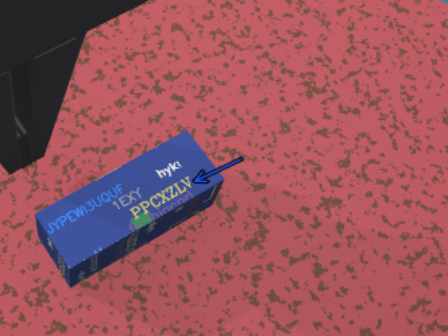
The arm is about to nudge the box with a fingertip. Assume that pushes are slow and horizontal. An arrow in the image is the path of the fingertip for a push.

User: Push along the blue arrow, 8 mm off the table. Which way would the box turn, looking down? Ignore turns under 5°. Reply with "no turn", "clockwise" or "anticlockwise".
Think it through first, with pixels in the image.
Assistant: The push goes from [241, 159] to [195, 181].
In the image, it goes mostly left.
The center of mass is at [128, 209]. Projected to the push's height, it's at [127, 213].
The push's line passes through the center of mass.
Pushing left, through the center of mass, slides it with almost no turn.
Answer: no turn
